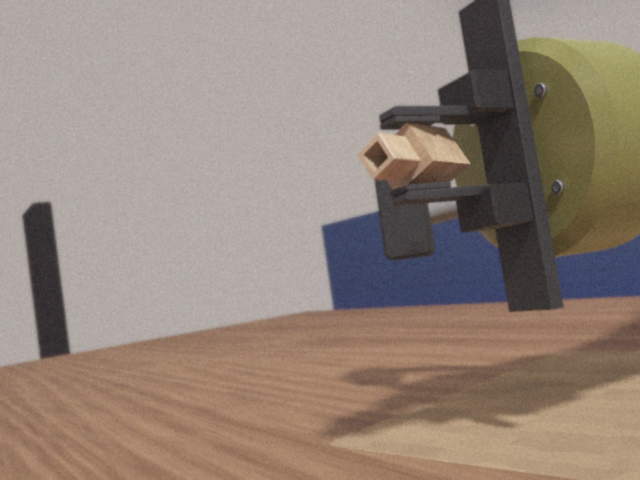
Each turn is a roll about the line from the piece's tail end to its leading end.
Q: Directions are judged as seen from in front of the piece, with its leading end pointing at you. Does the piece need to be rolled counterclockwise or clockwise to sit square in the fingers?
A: Clockwise
